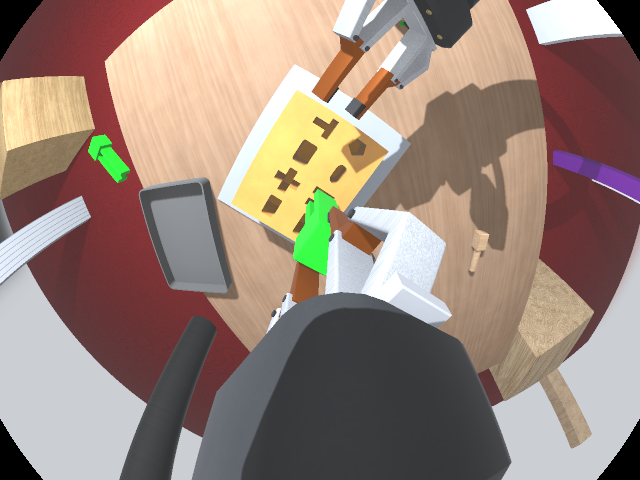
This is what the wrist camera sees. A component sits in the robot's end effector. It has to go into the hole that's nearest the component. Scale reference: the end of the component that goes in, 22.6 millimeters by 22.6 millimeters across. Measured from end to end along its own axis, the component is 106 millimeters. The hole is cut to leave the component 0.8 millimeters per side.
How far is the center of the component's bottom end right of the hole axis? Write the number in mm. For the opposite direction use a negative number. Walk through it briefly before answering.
Tip at (320, 203), hole at (319, 200)
Gap along the axis ≈ 7.2 mm
Pushed straight in, it lands at (320, 201)
Its miss has a component of 1.2 px right
Scale that way ≈ 0.91 px/mm
Offset = 1.2 / 0.91 = 1.3 mm
So: 1.3
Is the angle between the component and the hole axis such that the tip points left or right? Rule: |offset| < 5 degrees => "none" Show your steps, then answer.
Tip at (320, 203)
50 mm back along its center line: (322, 220)
If it were straight, that would be at (320, 220)
The difference has a component of 2.8 px right
At about 1.16 px/mm, that's 2.8 / 1.16 = 2.4 mm
Its back end leans asin(2.4 / 50) = 3° that way, so its tip points left
So: none
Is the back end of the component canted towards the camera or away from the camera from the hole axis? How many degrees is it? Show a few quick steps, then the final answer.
If it were straight, the component would be seen about 17° from end-on
It's seen about 18° from end-on
Its back end leans 18 - 17 = 1° away from the camera, so its tip points towards the camera
So: away, 1 degree
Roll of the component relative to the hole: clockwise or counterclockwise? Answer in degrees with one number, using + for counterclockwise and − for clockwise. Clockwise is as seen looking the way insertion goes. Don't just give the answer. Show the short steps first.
Across its tip, its midline runs from (311, 197) to (329, 208)
Matched to the hole, that would run from (311, 197) to (329, 208)
So it's rolled about 0°
So: 0
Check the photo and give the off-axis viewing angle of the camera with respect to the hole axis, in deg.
17 degrees
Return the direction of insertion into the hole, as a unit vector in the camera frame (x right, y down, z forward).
[0.02, -0.45, 0.89]
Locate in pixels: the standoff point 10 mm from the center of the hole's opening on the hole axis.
(319, 203)
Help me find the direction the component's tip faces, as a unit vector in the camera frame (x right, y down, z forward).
[-0.03, -0.45, 0.89]
